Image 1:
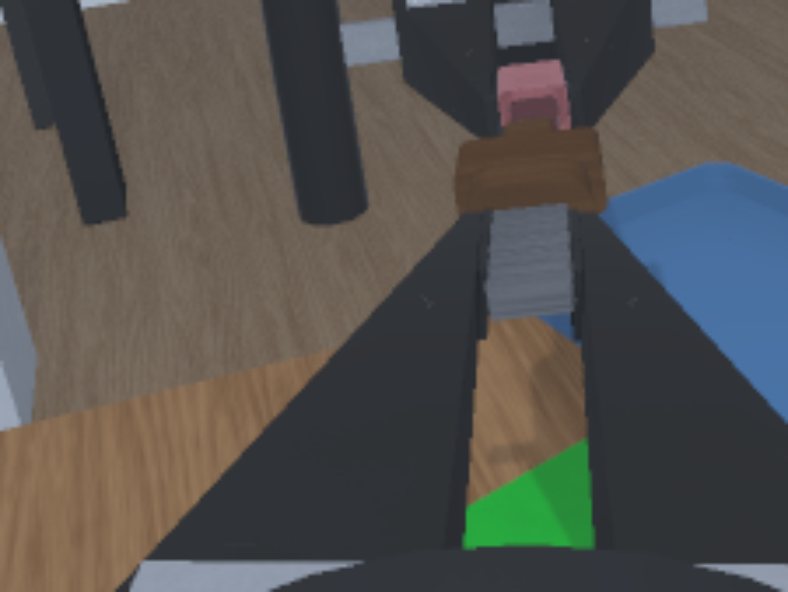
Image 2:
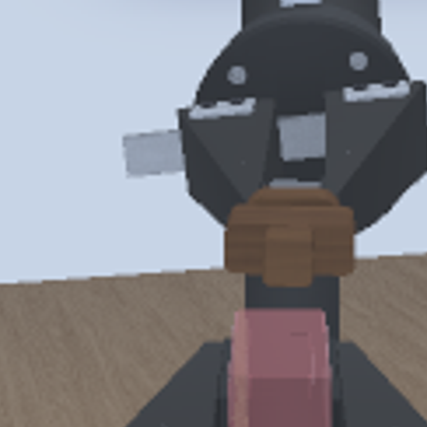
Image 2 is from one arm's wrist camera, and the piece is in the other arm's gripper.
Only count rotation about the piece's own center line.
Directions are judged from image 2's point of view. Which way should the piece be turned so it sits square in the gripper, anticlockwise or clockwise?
Anticlockwise

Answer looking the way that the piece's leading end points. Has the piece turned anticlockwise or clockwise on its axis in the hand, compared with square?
Anticlockwise

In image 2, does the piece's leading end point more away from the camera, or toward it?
Toward
